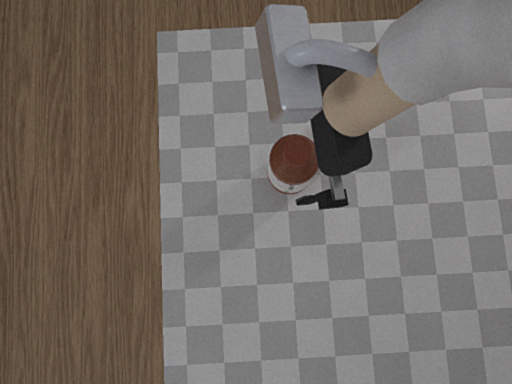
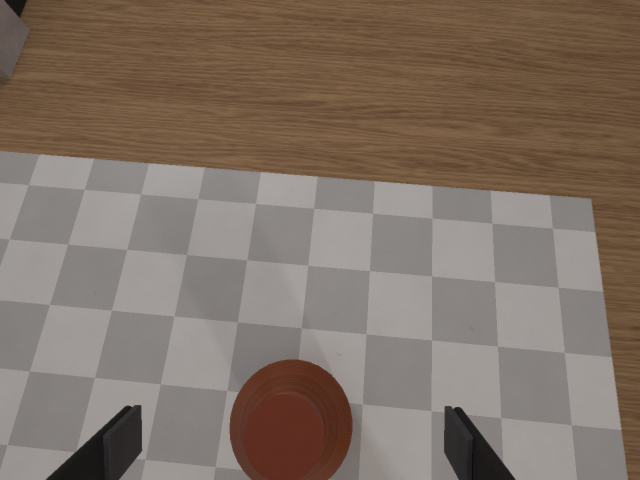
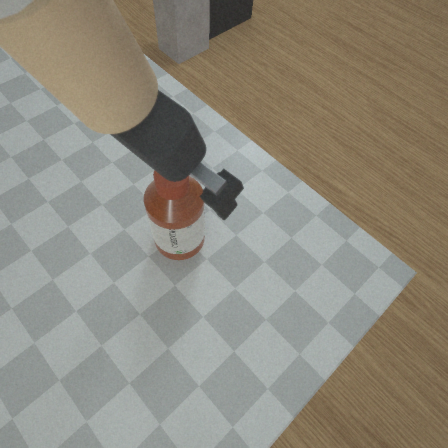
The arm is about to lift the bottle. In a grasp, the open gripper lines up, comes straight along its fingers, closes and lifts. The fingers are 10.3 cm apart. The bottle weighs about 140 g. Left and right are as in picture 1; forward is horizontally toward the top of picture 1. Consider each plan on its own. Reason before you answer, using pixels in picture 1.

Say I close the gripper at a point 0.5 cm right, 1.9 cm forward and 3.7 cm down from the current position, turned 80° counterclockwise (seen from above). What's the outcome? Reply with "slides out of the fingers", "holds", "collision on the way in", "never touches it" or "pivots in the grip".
Open fingertips: (246, 136) and (344, 139)
Their height above the table: 7.6 cm
Way in: clear.
The fingers overlap it by 0.8 cm from their tips.
They meet a corner or a slope.
That's too steep for friction to hold.
Answer: slides out of the fingers

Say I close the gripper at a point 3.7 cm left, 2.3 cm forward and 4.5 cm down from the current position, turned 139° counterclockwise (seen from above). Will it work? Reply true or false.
Open fingertips: (229, 176) and (281, 98)
Their height above the table: 6.8 cm
Way in: clear.
Between the pads: nothing. They close 1.6 cm to the side of it.
Answer: false

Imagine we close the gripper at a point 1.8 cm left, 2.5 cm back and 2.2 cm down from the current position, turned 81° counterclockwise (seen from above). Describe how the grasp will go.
Open fingertips: (223, 176) and (326, 177)
Their height above the table: 9.1 cm
Way in: clear.
The fingers overlap it by 2.2 cm from their tips.
They meet a corner or a slope.
That's too steep for friction to hold.
Answer: It slips out as the fingers close.

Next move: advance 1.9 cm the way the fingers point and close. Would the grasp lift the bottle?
Open fingertips: (278, 103) and (294, 202)
Their height above the table: 9.5 cm
Way in: clear.
The fingers overlap it by 1.7 cm from their tips.
Width at the pads: 2.7 cm
Once gripped, the pads press on it head-on.
Weight: about 140 g
Center of mass: (292, 164)
The pads can hold that.
Answer: Yes.
